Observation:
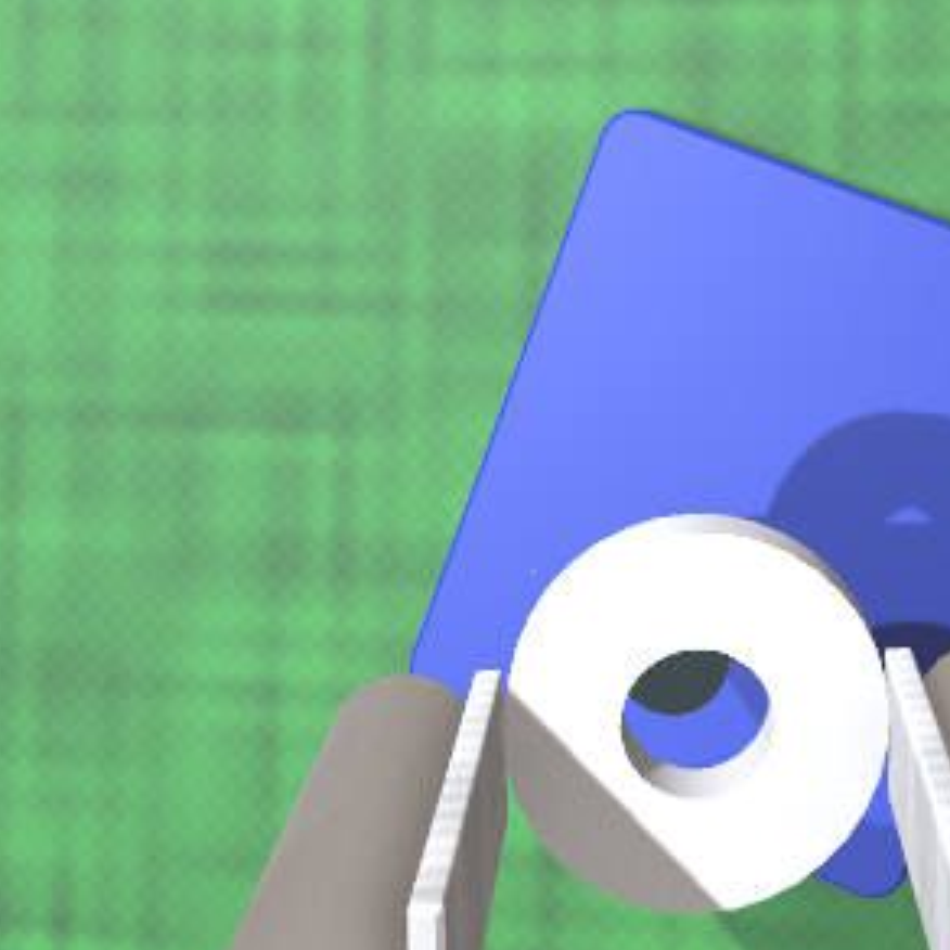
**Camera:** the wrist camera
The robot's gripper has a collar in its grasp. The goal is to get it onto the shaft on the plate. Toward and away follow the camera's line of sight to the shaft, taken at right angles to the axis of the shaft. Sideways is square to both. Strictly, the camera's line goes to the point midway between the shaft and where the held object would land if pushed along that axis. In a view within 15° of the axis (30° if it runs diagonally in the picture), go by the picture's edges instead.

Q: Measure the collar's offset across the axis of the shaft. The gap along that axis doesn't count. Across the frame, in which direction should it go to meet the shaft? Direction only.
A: left
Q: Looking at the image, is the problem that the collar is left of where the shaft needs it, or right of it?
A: It's right of it.
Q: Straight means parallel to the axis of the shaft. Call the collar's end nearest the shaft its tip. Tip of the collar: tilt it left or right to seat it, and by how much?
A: Right by 12.7°
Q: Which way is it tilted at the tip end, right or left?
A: left
